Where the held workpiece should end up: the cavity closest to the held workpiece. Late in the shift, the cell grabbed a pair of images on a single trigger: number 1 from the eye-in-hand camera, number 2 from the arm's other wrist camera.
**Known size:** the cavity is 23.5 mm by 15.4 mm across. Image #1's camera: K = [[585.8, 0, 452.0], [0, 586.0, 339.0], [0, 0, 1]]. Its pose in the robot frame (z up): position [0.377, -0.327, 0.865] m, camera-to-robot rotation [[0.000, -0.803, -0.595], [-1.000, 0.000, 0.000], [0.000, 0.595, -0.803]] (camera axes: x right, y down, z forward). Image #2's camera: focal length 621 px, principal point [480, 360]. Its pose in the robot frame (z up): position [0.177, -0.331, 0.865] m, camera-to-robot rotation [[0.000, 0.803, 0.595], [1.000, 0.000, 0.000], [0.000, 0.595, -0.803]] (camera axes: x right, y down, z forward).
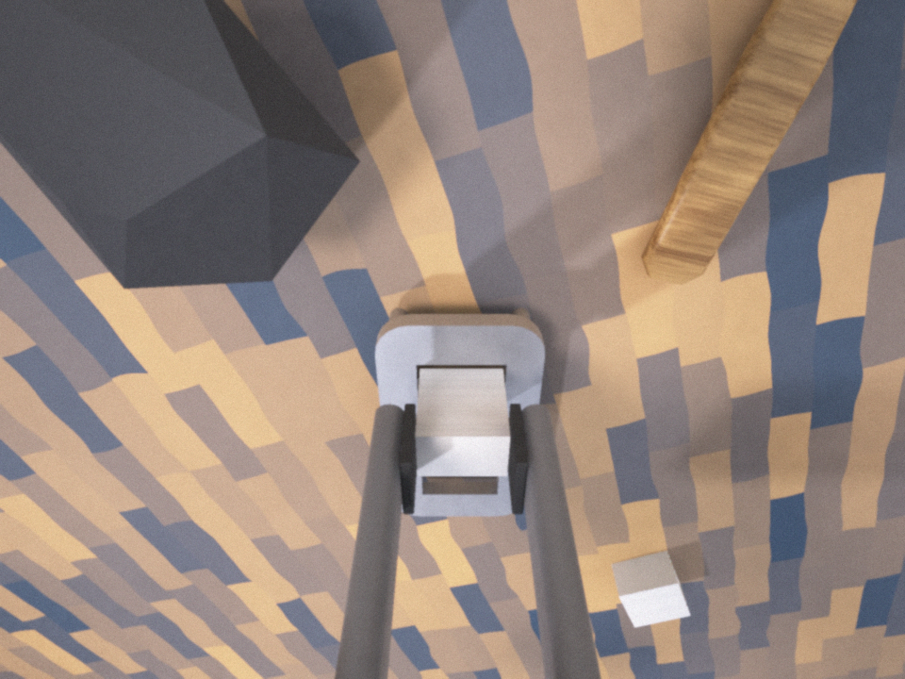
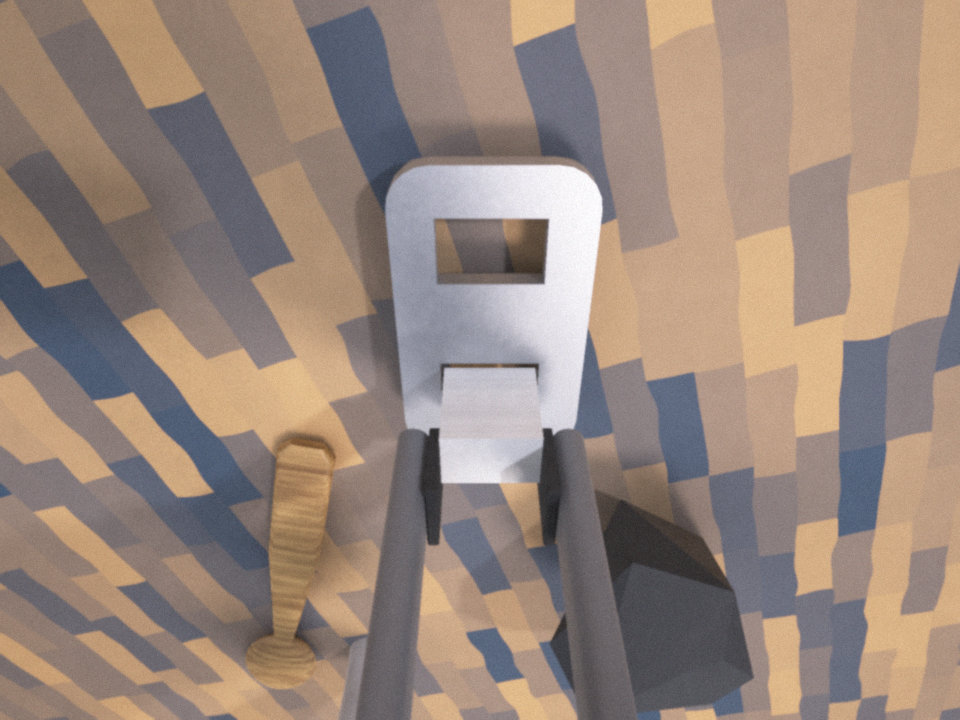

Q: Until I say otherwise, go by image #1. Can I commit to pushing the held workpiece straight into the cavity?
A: Yes. It's lined up and straight, so push it straight in.
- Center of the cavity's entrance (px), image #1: [461, 387]
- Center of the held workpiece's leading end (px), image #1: [461, 388]
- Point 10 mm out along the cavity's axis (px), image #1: [461, 413]
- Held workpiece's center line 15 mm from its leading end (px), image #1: [461, 428]
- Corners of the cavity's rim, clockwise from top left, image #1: [416, 364], [506, 364], [503, 408], [418, 408]
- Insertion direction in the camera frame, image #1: [0.00, -0.60, 0.80]
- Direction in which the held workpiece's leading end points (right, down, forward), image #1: [0.00, -0.60, 0.80]
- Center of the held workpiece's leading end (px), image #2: [489, 389]
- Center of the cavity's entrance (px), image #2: [489, 388]
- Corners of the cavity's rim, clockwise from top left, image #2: [440, 363], [539, 363], [535, 412], [442, 412]
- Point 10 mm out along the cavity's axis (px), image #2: [490, 415]
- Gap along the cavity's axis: 0 mm
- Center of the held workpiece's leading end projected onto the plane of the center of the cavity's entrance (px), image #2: [489, 388]
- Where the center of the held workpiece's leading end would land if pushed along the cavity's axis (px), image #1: [461, 387]
